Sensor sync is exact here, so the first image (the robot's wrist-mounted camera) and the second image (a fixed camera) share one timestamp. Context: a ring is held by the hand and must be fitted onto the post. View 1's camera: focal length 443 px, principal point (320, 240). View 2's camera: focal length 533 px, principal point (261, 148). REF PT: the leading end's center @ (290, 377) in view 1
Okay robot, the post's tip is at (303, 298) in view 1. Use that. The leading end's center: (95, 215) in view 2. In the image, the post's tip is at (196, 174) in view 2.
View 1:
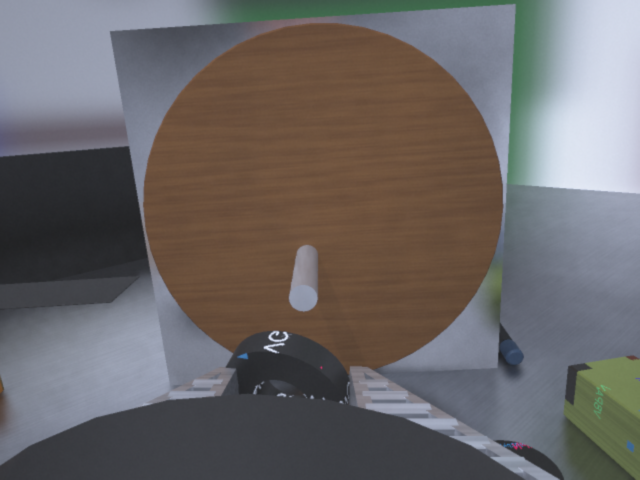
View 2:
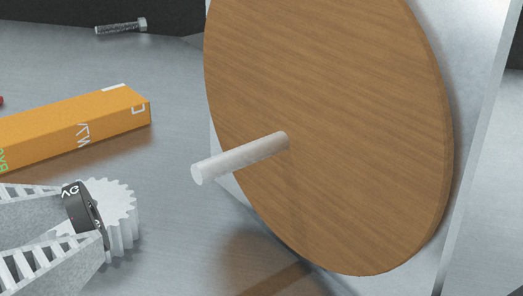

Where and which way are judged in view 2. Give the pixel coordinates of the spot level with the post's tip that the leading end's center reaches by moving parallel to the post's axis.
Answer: (194, 175)
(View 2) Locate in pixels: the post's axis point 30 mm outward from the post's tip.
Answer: (133, 199)
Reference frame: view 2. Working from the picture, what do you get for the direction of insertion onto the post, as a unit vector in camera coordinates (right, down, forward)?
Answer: [0.79, -0.31, 0.53]
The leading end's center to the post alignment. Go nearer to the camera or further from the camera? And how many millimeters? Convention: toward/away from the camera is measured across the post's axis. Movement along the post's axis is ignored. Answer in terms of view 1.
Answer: Nearer, 2 mm
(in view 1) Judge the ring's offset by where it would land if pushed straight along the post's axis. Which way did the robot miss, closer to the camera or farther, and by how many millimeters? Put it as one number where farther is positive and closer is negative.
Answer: +2 mm
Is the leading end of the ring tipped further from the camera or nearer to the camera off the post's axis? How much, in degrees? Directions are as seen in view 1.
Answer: Nearer, 17.3 degrees
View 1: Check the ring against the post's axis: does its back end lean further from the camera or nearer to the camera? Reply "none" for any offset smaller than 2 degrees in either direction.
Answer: Further
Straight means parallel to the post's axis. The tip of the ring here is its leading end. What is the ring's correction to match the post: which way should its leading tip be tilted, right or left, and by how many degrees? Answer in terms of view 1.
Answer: Left, 12.3 degrees
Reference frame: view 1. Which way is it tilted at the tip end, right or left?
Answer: right
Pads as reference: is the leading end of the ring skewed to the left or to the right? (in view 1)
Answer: Right
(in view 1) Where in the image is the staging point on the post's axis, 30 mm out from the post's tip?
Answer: (299, 340)
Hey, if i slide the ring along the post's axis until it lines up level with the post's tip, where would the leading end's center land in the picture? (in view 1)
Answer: (299, 301)
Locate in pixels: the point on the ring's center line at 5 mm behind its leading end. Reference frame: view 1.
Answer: (284, 393)
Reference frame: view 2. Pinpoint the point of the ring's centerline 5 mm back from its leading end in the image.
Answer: (82, 220)
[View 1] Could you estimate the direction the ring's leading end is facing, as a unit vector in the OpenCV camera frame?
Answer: [0.24, -0.50, 0.83]
